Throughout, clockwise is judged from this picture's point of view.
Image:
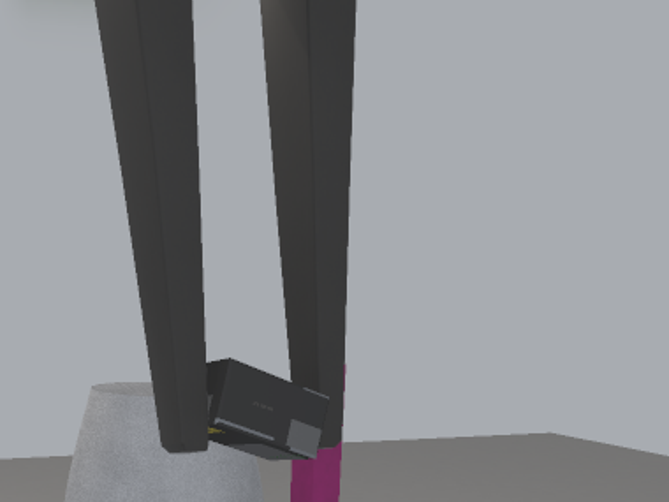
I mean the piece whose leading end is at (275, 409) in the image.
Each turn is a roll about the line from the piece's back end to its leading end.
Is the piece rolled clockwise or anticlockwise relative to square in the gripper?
clockwise
